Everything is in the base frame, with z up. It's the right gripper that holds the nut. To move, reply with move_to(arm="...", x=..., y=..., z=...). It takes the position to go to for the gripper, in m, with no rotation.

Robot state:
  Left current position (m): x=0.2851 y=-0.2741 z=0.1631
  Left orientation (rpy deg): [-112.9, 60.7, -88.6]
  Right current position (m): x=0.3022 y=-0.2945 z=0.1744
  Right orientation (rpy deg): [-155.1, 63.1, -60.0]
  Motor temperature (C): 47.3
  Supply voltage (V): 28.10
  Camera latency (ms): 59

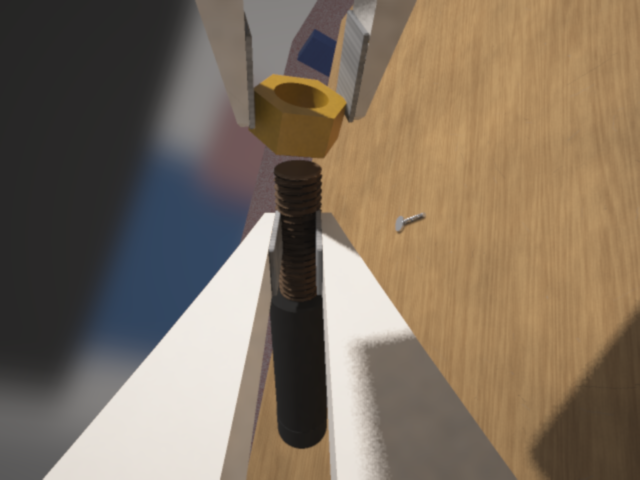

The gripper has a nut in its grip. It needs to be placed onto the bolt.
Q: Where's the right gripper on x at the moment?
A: 0.3022

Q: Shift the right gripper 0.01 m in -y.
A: move_to(arm="right", x=0.3022, y=-0.3045, z=0.1744)

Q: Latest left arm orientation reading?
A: [-112.9, 60.7, -88.6]
